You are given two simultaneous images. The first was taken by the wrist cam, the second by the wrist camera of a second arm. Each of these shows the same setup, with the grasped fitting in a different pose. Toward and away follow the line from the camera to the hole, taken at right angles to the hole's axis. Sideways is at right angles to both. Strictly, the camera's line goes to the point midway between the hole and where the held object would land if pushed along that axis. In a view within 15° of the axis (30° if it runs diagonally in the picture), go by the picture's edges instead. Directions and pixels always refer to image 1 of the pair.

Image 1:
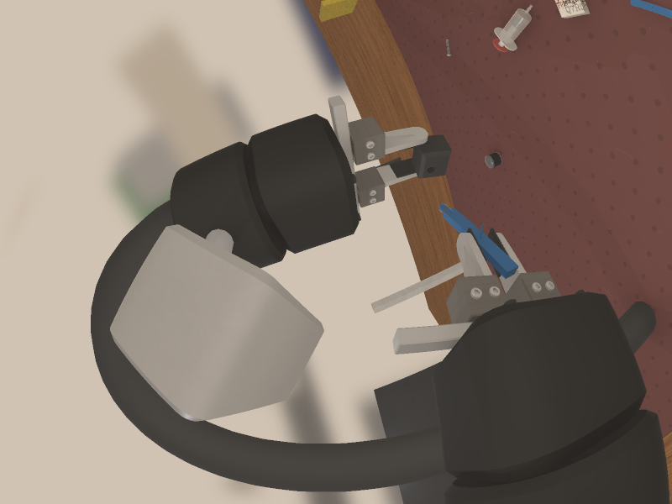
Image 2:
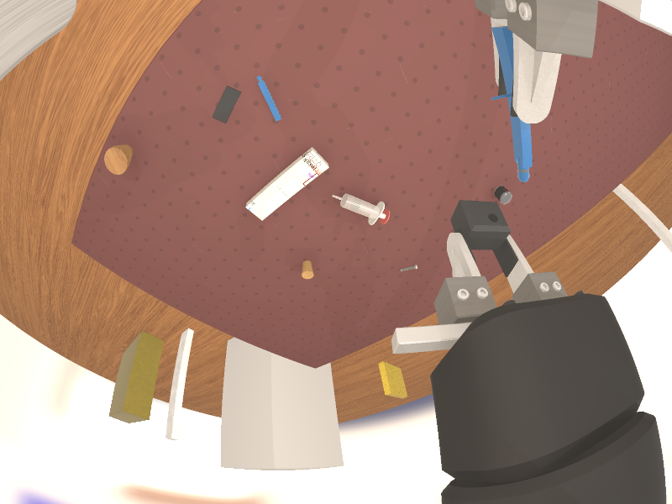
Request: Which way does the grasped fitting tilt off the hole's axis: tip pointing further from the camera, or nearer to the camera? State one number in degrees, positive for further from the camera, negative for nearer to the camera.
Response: 18
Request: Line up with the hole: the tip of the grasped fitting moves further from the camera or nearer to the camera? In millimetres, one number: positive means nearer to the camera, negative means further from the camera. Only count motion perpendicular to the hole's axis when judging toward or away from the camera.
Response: 2.3
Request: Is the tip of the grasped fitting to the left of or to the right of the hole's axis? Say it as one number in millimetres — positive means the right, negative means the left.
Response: -2.4
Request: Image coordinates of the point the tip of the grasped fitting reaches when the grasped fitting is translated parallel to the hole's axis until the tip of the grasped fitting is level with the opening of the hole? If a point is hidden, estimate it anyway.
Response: (428, 173)
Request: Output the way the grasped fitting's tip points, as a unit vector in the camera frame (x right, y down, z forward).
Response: [-0.25, -0.58, 0.77]

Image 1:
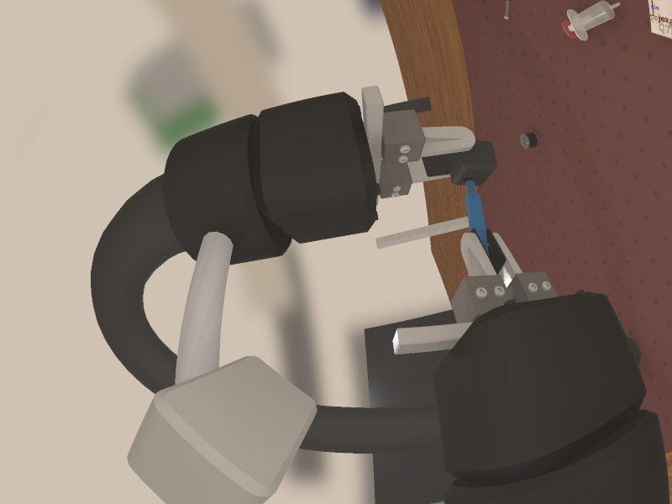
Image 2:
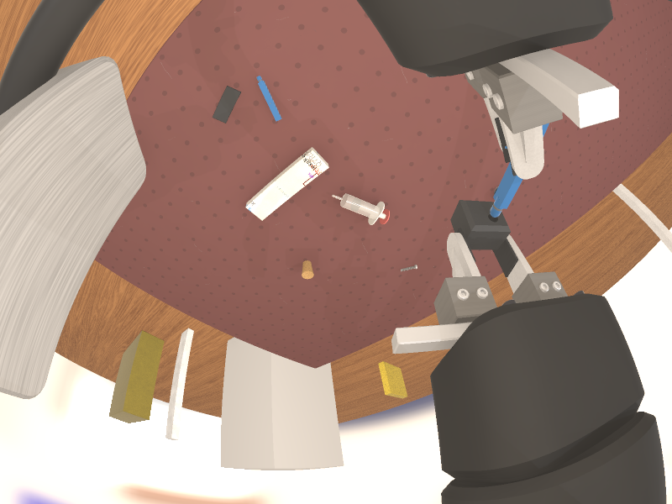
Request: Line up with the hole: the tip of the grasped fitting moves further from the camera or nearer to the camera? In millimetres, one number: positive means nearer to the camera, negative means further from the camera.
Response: 0.7
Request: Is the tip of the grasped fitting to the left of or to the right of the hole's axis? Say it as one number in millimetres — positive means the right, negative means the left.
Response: 0.8
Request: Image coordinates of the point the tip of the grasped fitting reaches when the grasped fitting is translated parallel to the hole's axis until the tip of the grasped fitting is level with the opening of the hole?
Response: (469, 180)
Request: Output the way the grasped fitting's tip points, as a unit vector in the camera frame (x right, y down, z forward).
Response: [-0.02, -0.98, 0.18]

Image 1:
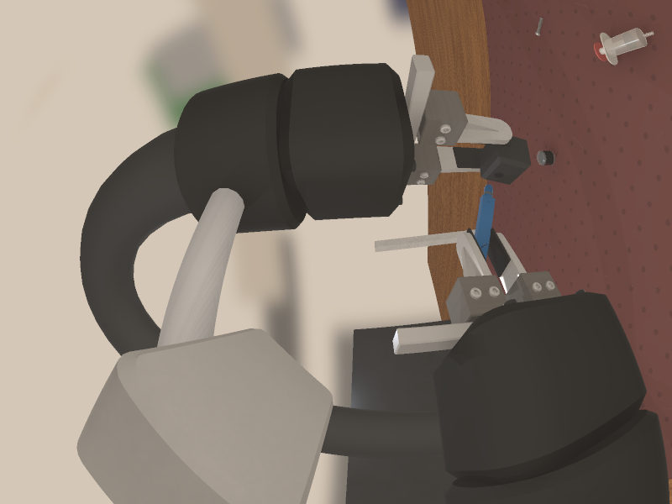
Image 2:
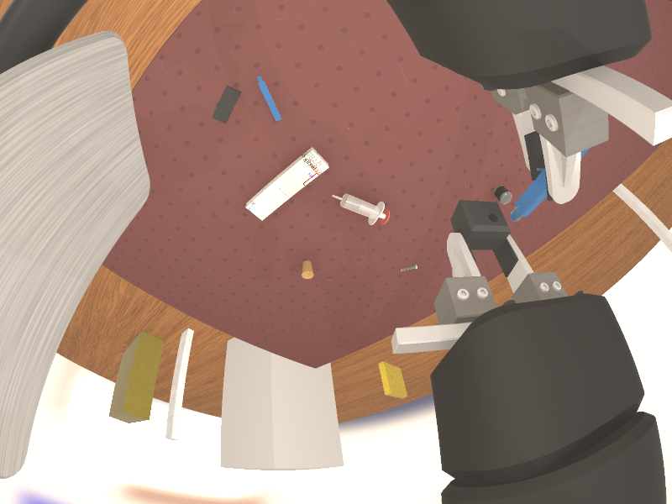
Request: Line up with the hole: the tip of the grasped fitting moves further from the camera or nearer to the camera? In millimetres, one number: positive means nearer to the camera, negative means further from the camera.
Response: 9.6
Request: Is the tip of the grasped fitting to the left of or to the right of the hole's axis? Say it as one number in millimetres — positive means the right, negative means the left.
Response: -5.7
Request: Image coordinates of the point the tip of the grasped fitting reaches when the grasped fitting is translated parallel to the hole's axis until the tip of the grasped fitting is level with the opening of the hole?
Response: (488, 184)
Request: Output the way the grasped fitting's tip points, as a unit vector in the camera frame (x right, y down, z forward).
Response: [0.32, -0.93, 0.17]

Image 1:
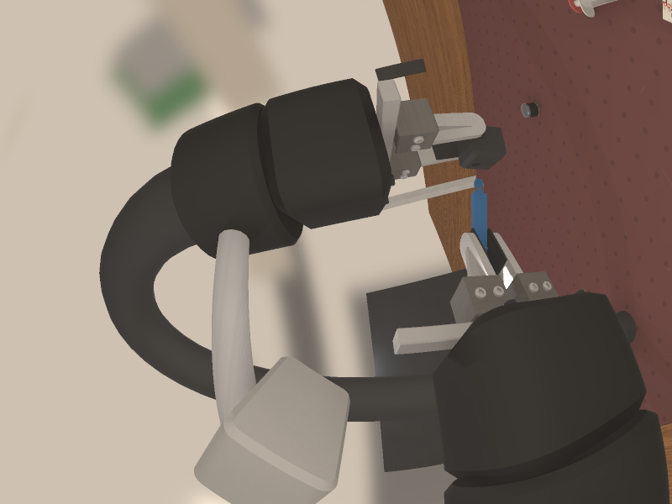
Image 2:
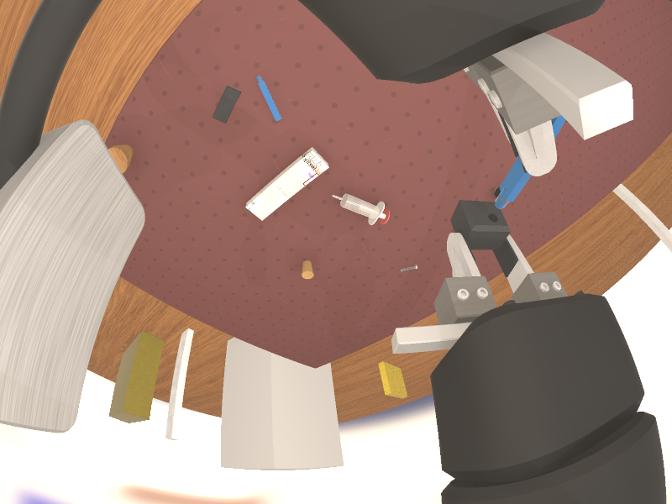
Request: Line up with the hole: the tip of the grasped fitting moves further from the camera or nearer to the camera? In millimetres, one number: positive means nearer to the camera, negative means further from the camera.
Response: -2.2
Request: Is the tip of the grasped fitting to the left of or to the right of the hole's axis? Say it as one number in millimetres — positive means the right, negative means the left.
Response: -0.2
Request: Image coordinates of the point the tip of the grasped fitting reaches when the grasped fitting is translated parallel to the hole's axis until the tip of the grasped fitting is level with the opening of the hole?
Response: (475, 163)
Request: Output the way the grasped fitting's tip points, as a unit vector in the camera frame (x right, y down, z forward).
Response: [0.07, -1.00, 0.04]

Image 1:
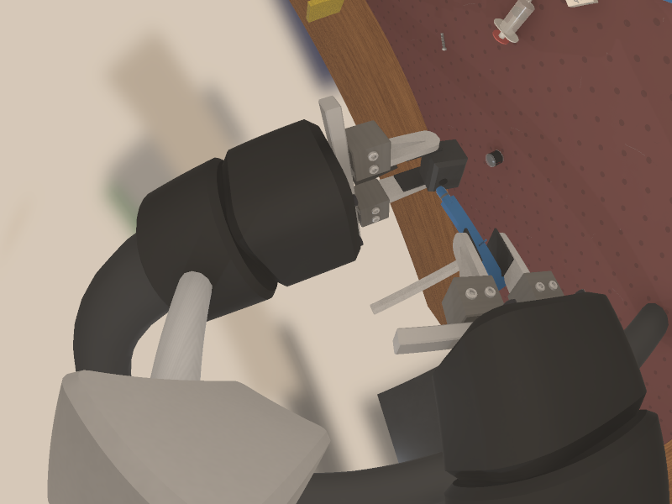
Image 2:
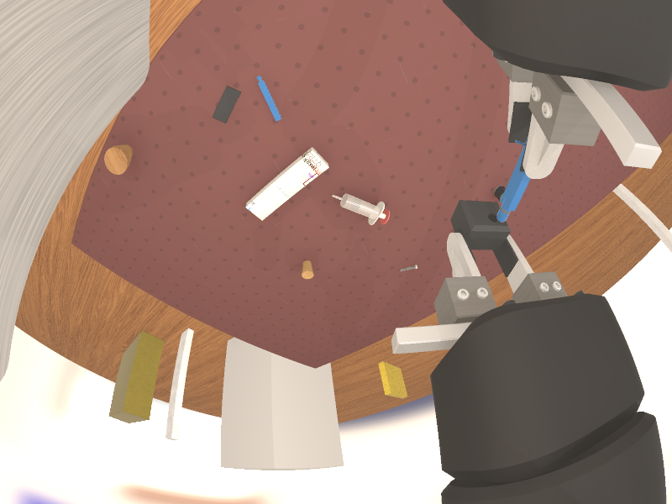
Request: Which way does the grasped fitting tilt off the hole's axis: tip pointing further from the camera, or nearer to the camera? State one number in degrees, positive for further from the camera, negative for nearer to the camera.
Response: -16
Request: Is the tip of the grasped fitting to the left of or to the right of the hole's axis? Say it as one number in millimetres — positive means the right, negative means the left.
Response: -3.5
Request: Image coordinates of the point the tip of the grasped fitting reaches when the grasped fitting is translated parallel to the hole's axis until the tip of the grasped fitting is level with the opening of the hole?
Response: (437, 184)
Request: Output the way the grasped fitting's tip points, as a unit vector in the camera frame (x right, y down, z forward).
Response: [-0.44, -0.85, 0.30]

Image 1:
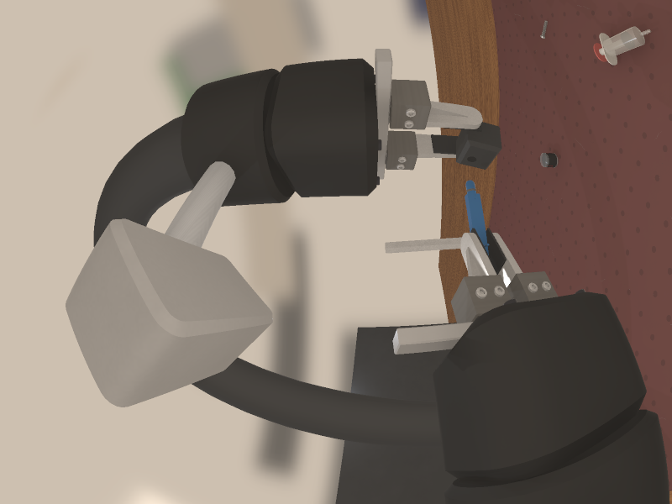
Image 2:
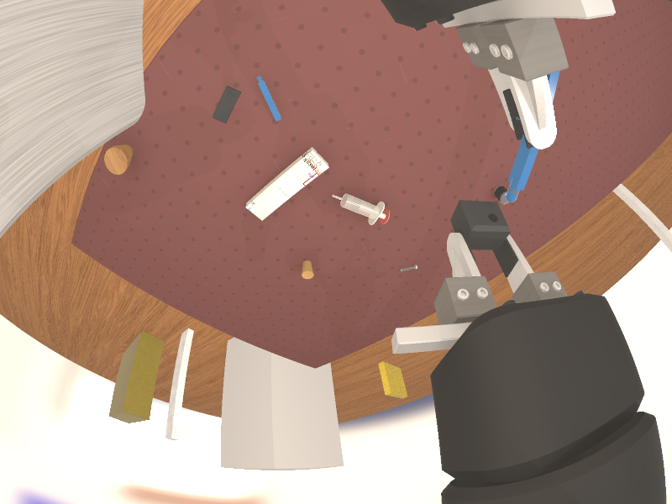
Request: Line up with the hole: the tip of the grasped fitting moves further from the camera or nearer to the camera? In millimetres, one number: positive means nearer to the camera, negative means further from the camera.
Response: 2.9
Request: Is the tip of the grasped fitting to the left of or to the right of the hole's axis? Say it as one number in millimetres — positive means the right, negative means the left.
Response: -1.3
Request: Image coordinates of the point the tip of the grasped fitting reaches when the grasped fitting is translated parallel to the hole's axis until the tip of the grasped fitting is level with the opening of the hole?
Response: (469, 162)
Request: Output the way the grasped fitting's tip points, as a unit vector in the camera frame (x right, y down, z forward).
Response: [-0.02, -0.98, 0.18]
